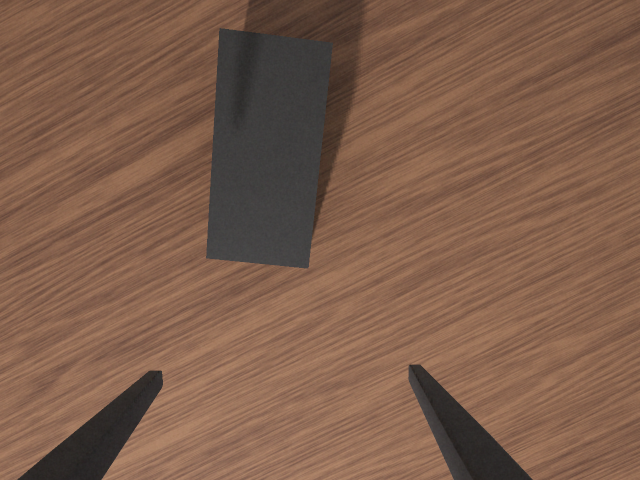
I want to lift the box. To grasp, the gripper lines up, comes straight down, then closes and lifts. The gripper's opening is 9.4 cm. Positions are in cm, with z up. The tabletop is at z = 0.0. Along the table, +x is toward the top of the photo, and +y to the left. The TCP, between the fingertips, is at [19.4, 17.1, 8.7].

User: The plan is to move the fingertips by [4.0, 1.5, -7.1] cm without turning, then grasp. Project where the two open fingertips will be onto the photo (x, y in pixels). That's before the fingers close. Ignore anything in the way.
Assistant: [179, 240] and [350, 237]

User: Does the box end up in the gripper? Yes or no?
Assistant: Yes

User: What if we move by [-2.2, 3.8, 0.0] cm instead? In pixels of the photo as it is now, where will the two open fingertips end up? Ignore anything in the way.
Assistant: [66, 431] and [309, 425]

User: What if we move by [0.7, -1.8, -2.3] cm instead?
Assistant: [223, 332] and [435, 328]
